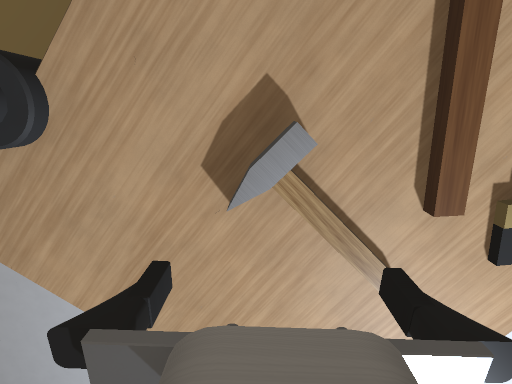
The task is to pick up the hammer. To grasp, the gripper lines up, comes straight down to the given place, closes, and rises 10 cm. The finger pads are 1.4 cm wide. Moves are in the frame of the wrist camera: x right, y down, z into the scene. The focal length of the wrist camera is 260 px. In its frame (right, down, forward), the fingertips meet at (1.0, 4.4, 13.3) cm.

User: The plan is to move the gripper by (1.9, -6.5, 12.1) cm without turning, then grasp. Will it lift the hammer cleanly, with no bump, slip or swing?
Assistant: Yes.

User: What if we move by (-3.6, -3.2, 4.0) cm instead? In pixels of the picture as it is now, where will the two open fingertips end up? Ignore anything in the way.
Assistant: (137, 207) and (296, 212)

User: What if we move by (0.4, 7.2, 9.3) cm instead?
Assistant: (211, 323) and (334, 327)

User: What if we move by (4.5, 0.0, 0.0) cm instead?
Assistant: (258, 274) and (468, 281)

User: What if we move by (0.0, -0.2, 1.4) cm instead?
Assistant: (179, 263) and (368, 269)
